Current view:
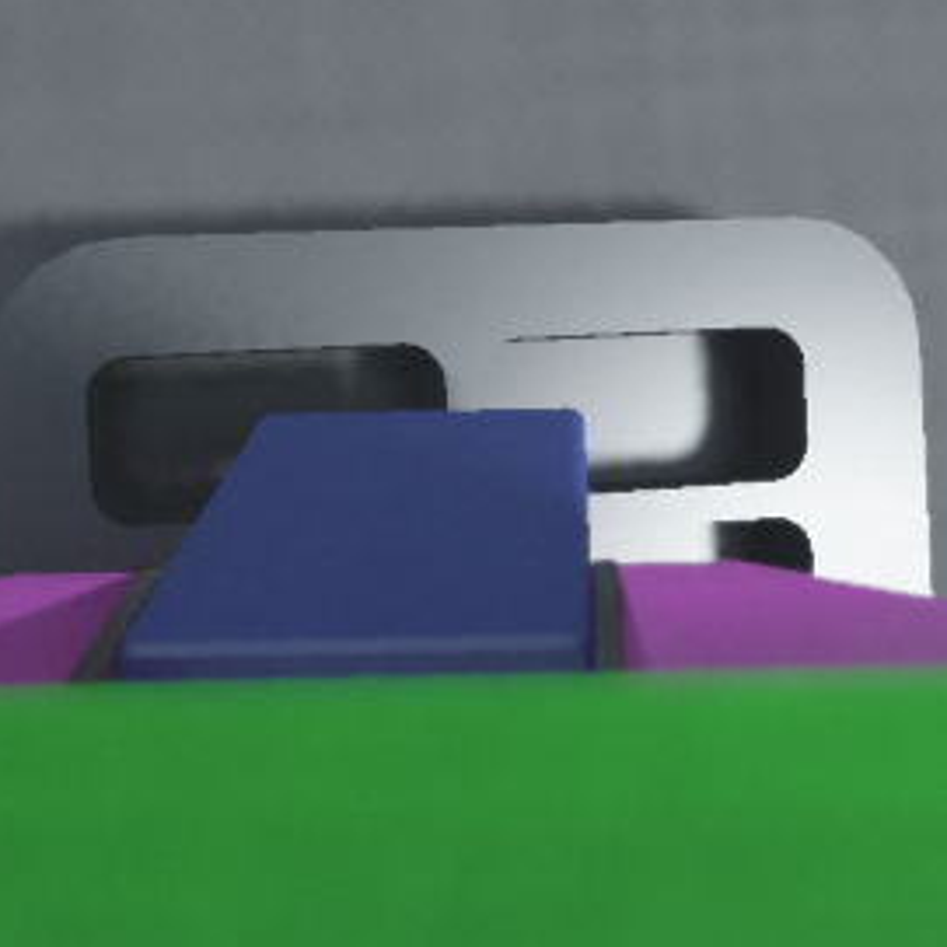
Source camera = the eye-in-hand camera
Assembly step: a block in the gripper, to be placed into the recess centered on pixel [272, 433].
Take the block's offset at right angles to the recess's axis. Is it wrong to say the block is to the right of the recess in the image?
No

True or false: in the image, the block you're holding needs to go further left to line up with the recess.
True

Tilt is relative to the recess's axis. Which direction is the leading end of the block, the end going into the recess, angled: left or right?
right

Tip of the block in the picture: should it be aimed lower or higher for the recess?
lower

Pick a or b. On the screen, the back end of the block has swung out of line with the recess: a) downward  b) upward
a

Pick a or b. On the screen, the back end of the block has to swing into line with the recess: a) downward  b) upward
b

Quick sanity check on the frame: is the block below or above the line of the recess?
Below

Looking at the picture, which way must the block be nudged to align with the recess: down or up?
Up
